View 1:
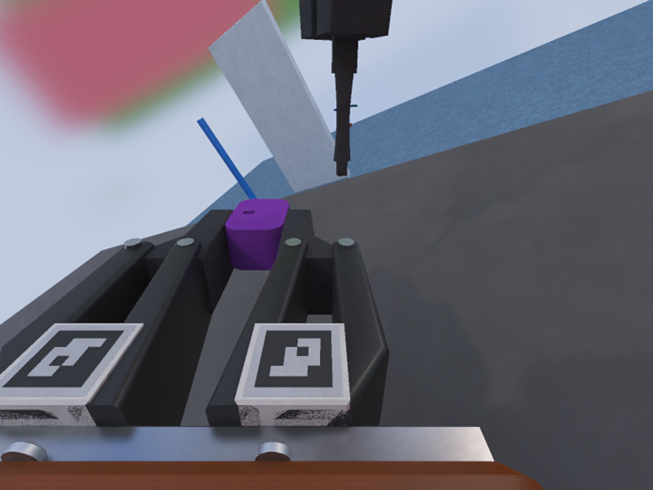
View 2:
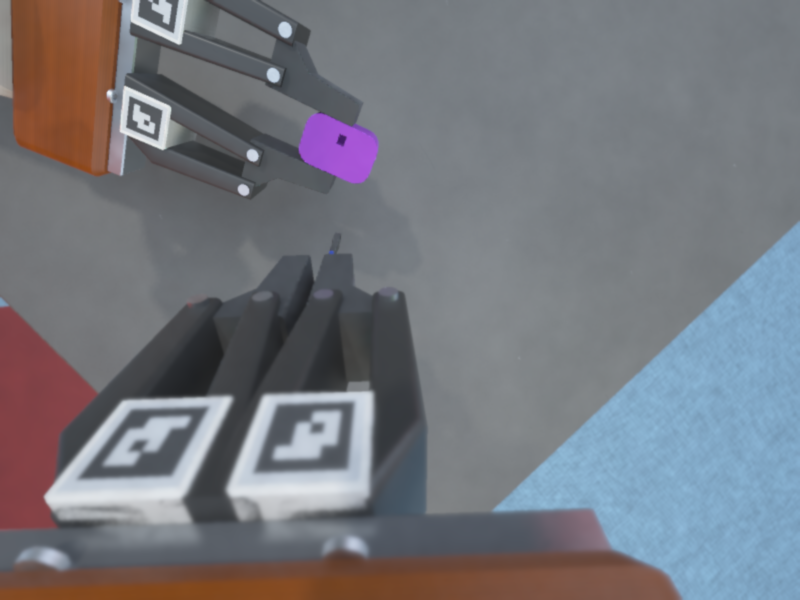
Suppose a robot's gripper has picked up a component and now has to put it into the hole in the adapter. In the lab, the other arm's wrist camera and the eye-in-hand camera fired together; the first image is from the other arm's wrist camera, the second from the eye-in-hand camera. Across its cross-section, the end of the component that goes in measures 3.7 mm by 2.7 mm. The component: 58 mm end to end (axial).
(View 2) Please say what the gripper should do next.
Twist the component 13° clockwise, as seen from its tail end. Shift the component 3.0 mm right and 36.8 mm up in the image. Then guide it straight in.
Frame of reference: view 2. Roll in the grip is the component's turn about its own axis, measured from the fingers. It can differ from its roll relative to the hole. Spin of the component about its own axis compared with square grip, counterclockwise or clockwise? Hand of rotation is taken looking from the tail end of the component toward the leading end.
clockwise
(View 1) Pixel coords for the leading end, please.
[341, 175]
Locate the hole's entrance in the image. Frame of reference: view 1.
[248, 212]
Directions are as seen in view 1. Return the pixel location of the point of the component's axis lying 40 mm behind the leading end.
[344, 56]
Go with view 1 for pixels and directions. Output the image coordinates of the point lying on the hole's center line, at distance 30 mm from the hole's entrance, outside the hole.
[238, 127]
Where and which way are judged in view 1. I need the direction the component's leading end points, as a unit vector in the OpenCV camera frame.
[0.00, 0.89, 0.46]
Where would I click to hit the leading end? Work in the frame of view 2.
[337, 236]
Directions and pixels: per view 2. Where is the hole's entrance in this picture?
[341, 140]
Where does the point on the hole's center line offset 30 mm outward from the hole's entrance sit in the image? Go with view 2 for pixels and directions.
[332, 152]
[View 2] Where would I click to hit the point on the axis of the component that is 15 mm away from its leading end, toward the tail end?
[333, 250]
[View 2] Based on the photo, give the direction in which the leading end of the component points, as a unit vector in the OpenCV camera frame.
[-0.02, -0.49, 0.87]
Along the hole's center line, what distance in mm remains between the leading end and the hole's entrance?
10.5 mm
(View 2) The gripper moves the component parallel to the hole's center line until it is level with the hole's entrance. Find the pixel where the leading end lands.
[340, 228]
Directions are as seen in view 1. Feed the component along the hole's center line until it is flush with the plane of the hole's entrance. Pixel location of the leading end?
[340, 200]
